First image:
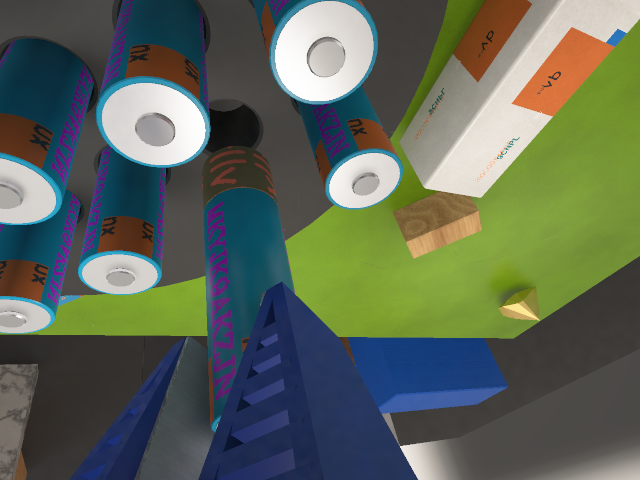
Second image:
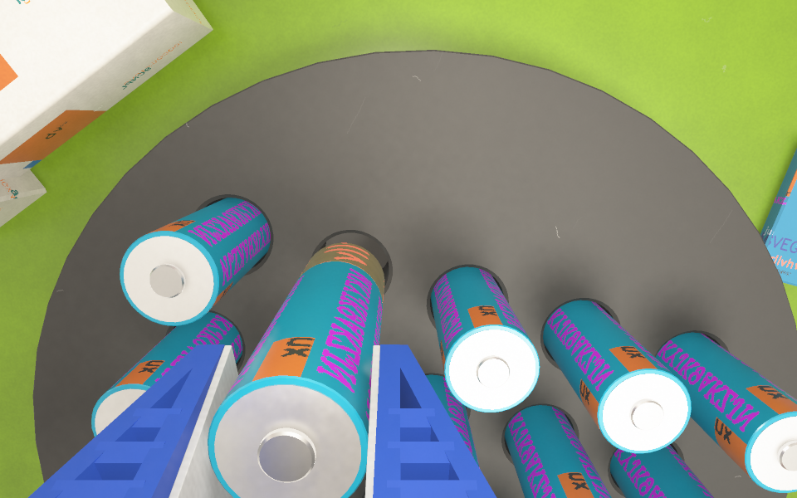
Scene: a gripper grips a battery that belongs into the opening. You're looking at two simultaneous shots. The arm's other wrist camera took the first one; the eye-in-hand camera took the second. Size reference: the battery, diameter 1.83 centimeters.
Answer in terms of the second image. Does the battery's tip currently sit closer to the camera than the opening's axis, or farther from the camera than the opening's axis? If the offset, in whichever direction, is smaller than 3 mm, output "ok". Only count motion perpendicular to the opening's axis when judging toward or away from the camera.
ok

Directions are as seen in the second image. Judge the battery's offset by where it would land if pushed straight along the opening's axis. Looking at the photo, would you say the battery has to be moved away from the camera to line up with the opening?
Yes
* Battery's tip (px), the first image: [236, 172]
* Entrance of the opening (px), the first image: [227, 131]
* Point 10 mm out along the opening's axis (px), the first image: [229, 152]
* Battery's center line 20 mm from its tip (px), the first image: [243, 226]
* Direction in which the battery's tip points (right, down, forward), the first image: [-0.21, -0.76, 0.62]
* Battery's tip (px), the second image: [344, 281]
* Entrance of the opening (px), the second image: [351, 270]
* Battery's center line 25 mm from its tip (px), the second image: [330, 322]
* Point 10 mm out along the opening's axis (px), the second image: [347, 281]
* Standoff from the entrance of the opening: 16.9 mm
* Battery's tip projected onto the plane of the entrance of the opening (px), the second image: [350, 263]
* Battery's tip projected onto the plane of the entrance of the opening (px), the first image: [232, 135]

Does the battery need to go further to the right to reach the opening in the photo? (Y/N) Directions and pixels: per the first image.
N

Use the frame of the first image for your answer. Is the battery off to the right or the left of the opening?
It's off to the right.

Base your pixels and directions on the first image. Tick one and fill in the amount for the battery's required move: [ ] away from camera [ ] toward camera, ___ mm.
Toward camera, 1.5 mm

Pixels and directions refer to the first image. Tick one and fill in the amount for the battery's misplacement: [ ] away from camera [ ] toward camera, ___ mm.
Away from camera, 1.5 mm
